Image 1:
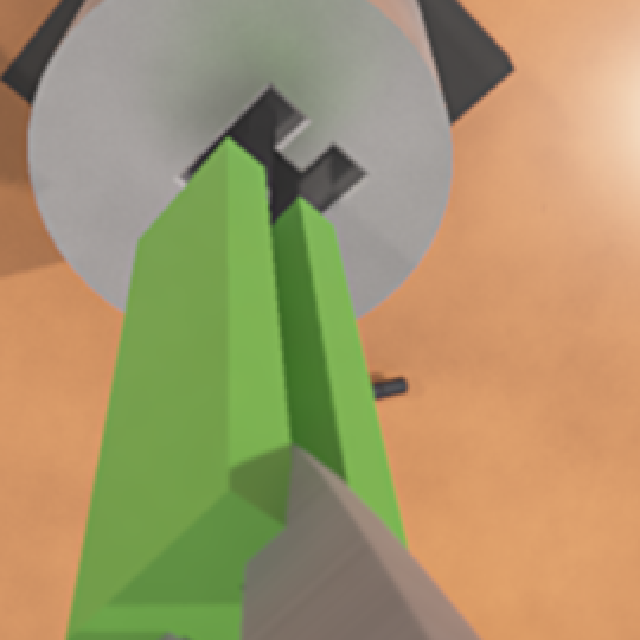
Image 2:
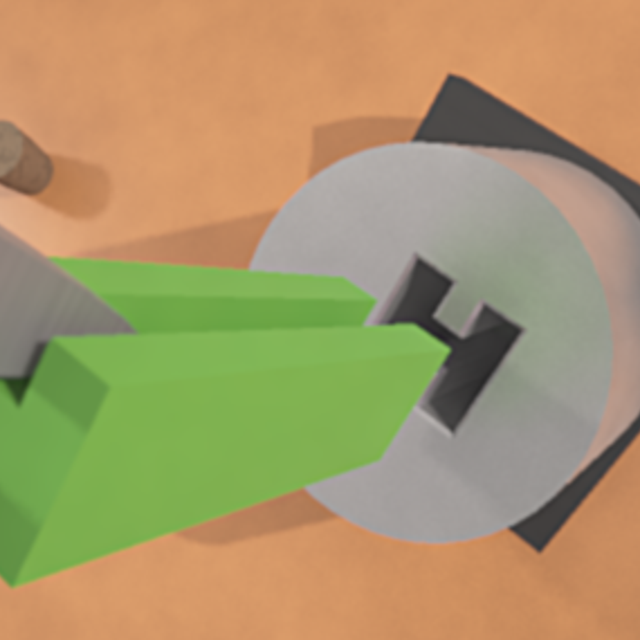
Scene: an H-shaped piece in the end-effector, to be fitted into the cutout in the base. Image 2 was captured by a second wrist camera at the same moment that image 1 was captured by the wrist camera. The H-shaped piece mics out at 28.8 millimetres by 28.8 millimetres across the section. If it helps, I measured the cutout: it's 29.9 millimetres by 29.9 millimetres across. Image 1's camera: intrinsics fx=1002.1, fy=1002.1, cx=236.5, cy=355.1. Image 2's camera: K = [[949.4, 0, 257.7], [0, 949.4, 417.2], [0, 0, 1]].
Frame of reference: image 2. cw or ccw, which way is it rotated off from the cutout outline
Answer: ccw
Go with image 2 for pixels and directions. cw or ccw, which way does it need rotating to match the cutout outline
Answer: cw
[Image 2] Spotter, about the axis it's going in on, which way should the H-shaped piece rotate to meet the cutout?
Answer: Clockwise
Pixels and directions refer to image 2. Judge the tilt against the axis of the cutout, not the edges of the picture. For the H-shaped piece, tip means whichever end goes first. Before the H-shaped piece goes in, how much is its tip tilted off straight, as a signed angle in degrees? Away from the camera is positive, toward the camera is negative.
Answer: +5°
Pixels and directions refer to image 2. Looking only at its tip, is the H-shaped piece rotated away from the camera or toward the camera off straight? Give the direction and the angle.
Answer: Away from the camera, 5°
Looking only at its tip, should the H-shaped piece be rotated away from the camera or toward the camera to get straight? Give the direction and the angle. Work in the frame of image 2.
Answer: Toward the camera, 5°
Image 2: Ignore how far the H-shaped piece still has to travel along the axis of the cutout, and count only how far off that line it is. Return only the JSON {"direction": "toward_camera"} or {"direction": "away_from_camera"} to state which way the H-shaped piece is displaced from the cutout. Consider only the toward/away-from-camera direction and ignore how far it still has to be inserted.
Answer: {"direction": "away_from_camera"}
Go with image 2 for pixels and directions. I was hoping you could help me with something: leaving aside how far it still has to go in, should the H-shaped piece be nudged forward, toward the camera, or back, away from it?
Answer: forward
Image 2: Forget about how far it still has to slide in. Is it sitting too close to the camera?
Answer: No
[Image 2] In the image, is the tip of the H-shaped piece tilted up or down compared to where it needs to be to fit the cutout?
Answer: down
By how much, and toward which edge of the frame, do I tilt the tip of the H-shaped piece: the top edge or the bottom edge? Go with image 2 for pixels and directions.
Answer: 5° toward the top edge
